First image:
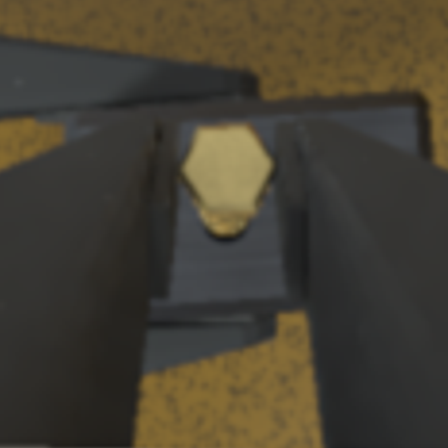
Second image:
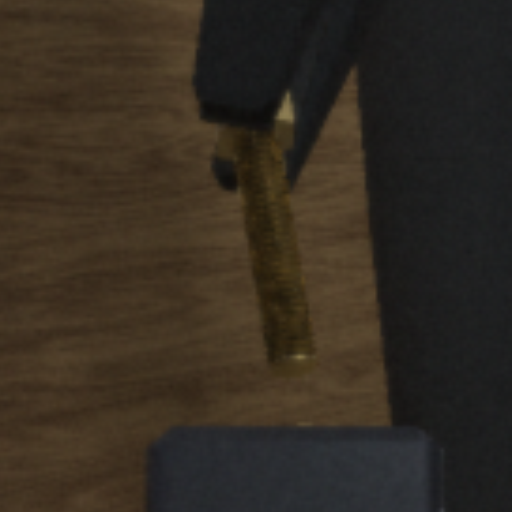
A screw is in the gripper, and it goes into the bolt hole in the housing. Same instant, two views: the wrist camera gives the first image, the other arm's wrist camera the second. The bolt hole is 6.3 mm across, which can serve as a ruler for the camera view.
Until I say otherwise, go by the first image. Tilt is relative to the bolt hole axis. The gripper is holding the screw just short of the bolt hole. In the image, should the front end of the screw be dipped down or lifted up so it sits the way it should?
up
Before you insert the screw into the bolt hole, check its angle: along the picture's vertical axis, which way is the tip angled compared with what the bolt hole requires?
Down
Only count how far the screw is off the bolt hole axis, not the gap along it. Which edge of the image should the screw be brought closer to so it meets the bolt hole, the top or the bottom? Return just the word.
bottom
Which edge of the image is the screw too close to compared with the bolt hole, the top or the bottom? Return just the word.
top
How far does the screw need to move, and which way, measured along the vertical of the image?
1 mm toward the bottom
